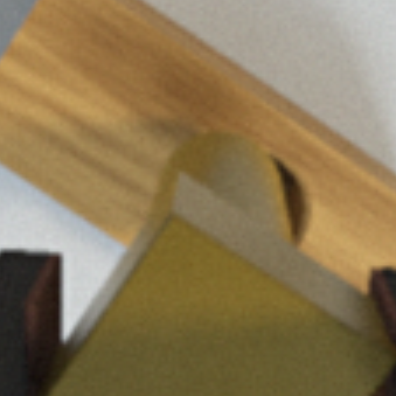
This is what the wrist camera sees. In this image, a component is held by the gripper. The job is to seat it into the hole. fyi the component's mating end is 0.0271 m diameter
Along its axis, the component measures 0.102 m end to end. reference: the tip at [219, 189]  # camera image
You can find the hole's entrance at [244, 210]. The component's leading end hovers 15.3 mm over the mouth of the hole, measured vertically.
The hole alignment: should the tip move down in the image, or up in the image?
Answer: Down
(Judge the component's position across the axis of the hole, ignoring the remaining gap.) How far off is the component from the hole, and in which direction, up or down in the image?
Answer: 9.0 mm up
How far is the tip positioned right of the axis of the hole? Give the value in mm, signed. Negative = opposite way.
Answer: -5.6
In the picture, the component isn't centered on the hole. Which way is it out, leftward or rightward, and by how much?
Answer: Leftward, 5.6 mm
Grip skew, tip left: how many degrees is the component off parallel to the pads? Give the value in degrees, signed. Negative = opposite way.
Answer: 0
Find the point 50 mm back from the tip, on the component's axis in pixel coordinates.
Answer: [216, 261]
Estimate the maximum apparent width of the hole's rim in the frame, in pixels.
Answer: 122 px
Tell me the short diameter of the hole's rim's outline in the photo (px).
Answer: 116 px
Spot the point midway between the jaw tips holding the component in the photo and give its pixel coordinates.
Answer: [213, 315]
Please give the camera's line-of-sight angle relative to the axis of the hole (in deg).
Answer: 15°
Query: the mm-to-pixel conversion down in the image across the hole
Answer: 4.0
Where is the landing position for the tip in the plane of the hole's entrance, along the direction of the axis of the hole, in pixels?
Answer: [220, 173]
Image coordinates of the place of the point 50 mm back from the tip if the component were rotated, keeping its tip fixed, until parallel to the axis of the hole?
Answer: [216, 261]
